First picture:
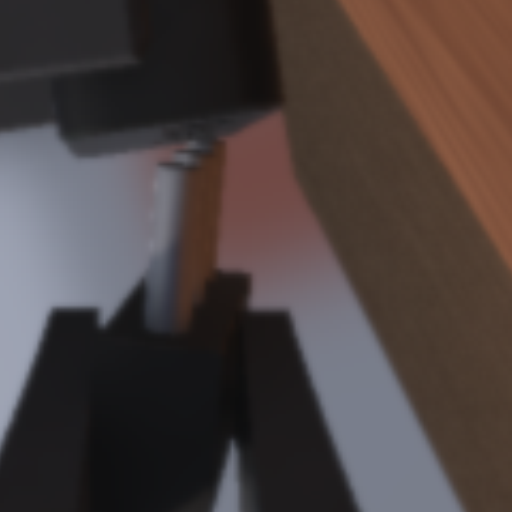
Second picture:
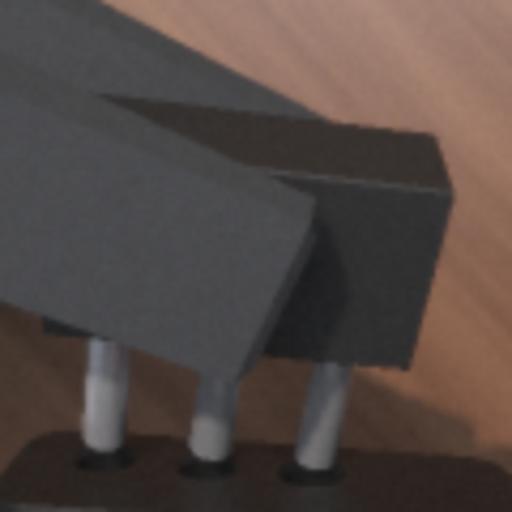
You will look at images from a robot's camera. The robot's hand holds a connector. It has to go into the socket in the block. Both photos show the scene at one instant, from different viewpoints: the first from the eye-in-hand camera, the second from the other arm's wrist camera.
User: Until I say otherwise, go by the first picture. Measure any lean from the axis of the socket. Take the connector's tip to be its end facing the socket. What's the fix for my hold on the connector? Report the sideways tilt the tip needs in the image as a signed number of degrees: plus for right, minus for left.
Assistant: -13°

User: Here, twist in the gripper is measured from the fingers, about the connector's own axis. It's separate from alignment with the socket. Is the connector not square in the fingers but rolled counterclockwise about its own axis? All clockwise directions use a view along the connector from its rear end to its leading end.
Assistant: Yes

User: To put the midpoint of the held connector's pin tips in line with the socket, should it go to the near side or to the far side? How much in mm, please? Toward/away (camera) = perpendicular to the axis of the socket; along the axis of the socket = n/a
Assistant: Near side, 0.5 mm

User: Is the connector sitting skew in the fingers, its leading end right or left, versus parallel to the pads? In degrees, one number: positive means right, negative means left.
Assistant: +4

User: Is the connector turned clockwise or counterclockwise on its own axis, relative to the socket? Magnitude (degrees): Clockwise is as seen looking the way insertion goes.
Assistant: Counterclockwise, 12°

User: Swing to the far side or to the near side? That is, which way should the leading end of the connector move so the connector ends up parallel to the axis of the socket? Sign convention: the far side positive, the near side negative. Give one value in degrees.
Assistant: +9

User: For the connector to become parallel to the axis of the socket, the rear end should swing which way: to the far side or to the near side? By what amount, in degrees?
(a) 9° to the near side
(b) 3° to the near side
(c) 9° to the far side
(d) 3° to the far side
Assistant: a

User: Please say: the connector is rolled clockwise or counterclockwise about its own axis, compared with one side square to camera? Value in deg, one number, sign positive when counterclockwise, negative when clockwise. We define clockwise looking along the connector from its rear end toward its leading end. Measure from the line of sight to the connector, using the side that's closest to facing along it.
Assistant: +7

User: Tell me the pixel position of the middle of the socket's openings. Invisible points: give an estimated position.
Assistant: [191, 131]

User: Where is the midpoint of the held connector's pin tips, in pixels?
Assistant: [194, 152]

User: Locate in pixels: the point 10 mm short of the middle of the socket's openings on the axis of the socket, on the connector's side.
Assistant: [204, 222]

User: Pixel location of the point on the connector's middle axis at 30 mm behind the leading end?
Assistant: [174, 410]

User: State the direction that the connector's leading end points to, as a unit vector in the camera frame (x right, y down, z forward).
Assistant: [0.07, -0.97, -0.24]

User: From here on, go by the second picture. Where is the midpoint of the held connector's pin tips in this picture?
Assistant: [210, 447]

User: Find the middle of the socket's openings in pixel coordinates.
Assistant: [207, 465]

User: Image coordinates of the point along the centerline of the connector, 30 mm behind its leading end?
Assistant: [244, 204]

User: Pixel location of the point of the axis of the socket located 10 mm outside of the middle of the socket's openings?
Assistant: [205, 382]

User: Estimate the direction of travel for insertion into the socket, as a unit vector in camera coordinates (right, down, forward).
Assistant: [0.00, 0.89, 0.45]

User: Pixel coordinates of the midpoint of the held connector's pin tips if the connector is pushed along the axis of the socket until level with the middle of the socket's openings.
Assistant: [211, 465]

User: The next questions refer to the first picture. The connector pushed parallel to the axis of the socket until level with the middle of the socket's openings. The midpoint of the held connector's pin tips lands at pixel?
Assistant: [191, 132]
